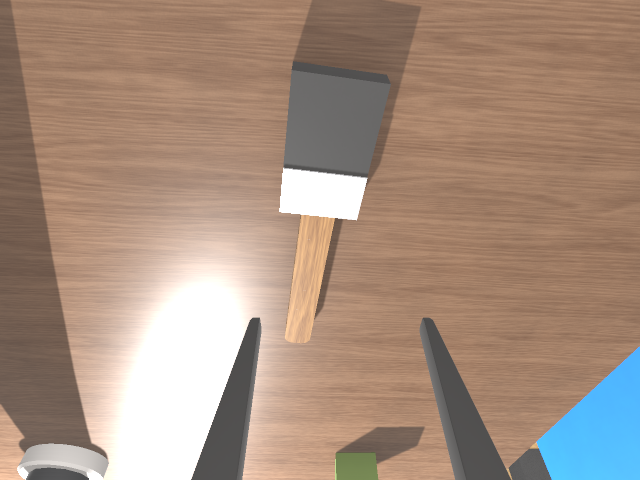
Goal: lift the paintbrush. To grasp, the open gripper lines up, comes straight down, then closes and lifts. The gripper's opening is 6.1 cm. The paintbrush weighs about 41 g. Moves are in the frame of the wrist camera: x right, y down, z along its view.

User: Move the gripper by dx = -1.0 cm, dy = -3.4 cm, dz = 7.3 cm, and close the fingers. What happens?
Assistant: It's held firmly, and lifts cleanly.

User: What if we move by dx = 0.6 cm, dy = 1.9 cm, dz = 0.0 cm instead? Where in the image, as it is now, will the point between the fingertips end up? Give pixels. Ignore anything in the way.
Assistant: [357, 372]

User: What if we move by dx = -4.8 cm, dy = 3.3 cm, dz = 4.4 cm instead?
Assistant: [239, 371]

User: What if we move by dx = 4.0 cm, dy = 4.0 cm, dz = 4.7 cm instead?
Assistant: [415, 382]

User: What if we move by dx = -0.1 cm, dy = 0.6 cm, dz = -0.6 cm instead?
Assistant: [339, 344]
